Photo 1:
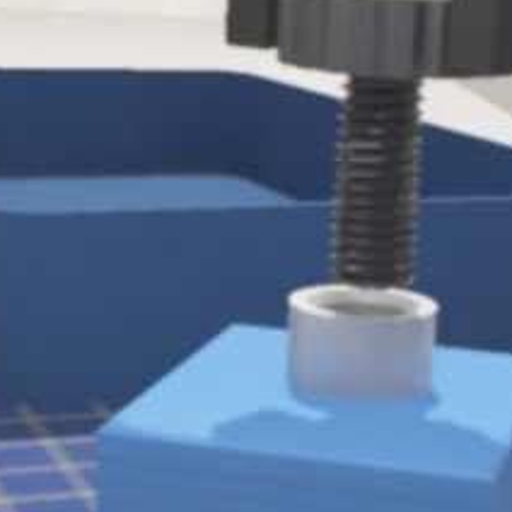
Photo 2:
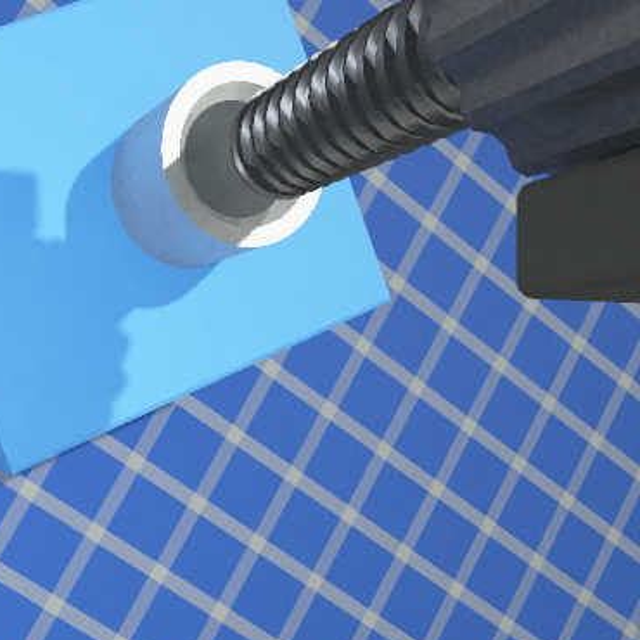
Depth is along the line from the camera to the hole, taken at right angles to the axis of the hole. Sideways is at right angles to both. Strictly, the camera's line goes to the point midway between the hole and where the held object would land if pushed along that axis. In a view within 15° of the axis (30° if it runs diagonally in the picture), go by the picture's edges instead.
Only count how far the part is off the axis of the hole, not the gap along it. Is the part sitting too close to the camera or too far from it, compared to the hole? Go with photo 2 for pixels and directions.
Too far

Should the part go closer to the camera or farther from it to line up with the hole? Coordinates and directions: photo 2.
Closer

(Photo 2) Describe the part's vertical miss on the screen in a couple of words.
Too far down

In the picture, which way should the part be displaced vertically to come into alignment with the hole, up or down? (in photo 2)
Up
